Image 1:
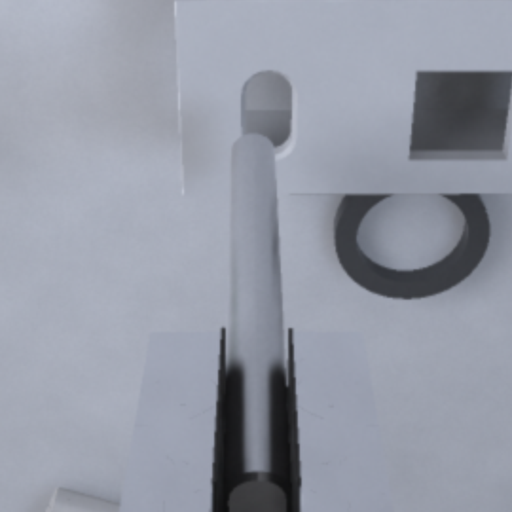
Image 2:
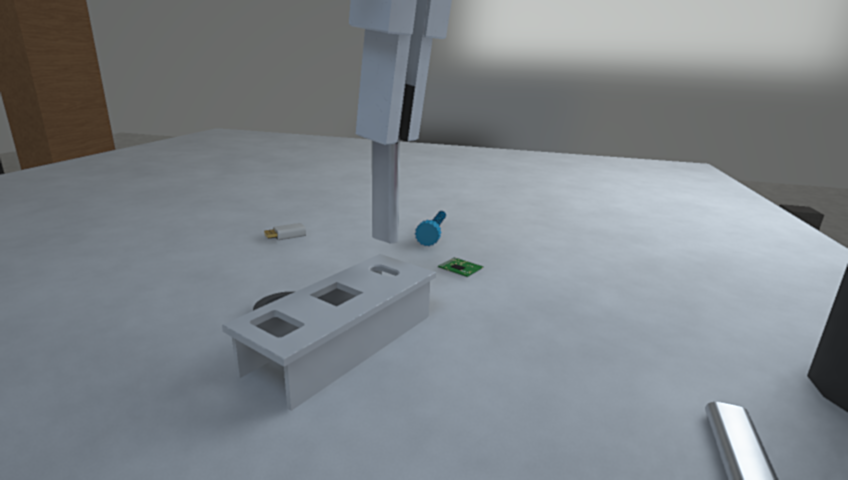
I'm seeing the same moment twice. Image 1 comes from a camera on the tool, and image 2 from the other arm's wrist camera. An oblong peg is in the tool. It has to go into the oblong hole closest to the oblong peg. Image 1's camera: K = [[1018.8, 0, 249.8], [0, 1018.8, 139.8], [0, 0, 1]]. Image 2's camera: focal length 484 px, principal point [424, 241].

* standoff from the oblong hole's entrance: 20 mm
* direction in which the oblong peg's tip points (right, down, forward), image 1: [0.00, -0.49, 0.87]
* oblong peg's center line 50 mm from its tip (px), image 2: [385, 164]
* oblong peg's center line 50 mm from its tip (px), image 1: [254, 329]
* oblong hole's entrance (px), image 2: [383, 270]
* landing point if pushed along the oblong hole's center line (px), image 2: [384, 267]
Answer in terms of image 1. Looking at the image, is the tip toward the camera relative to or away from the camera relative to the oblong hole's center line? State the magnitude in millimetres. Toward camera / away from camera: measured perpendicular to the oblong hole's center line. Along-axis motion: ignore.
away, 2 mm
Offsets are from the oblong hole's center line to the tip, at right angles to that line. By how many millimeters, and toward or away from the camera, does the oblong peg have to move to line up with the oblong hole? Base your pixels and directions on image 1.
2 mm toward the camera.
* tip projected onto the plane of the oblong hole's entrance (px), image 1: [252, 126]
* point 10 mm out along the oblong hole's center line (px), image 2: [384, 256]
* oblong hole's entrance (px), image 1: [269, 117]
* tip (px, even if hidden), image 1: [252, 173]
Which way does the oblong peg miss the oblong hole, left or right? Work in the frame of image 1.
left
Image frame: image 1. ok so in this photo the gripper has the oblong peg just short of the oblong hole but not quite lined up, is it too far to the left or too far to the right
too far to the left
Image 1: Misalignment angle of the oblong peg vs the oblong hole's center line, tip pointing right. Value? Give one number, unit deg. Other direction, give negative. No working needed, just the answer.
0.0
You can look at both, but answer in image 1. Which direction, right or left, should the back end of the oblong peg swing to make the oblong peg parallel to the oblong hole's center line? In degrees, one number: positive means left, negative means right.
0.0
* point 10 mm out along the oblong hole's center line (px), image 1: [270, 139]
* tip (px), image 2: [385, 239]
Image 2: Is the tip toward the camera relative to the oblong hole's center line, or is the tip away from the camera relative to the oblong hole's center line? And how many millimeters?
away, 4 mm
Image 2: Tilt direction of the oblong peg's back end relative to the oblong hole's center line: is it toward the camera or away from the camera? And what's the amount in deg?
0.0°
